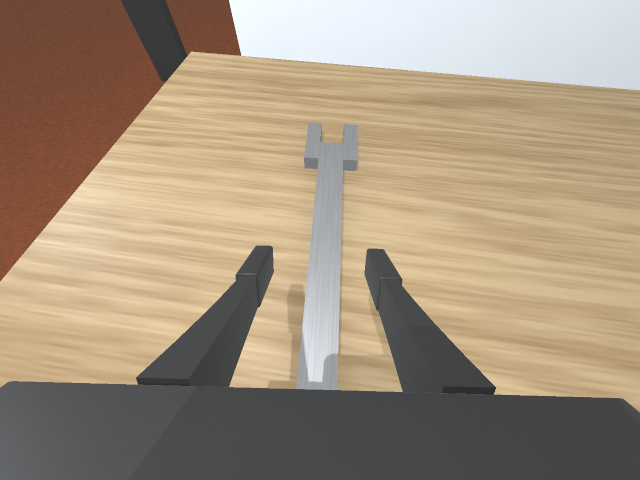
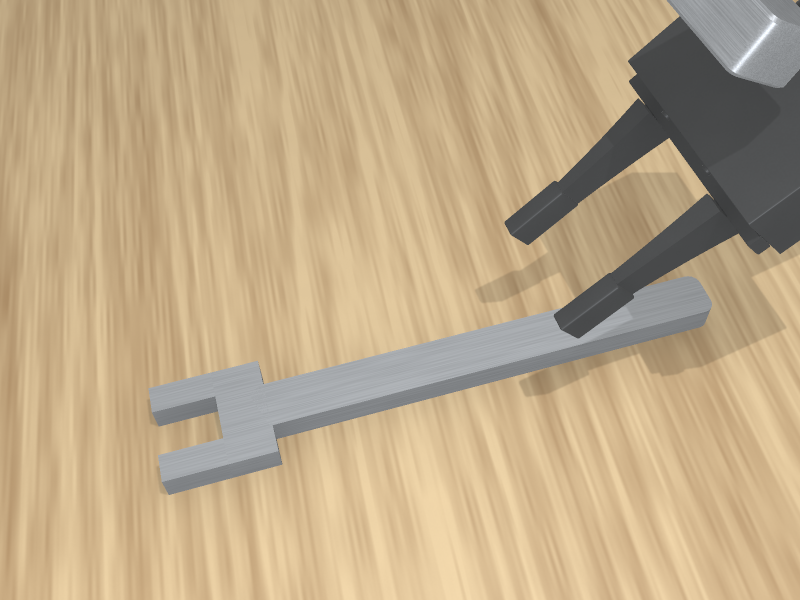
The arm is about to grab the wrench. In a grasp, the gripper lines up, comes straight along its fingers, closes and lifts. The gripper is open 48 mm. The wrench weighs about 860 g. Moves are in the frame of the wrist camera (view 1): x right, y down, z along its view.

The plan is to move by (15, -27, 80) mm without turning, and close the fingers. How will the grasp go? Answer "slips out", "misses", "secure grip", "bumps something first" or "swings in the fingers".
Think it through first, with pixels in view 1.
Open fingertips: (308, 219) and (365, 221)
Their height above the table: 10 mm
Way in: clear.
The fingers overlap it by 14 mm from their tips.
Width at the pads: 23 mm
Once gripped, the pads press on it head-on.
Weight: about 860 g
Center of mass: (326, 227)
The pads can hold that.
Answer: secure grip

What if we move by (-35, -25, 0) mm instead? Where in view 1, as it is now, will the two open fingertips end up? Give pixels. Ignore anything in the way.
(207, 212) and (298, 215)

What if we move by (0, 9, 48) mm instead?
(286, 267) and (353, 268)

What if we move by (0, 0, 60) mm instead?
(288, 253) and (351, 255)

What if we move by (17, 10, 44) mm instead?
(309, 269) and (378, 271)

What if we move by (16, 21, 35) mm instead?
(307, 288) and (380, 290)

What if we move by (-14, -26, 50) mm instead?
(267, 218) and (333, 219)

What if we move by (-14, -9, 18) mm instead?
(255, 242) and (336, 244)

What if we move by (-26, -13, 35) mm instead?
(244, 236) and (317, 238)
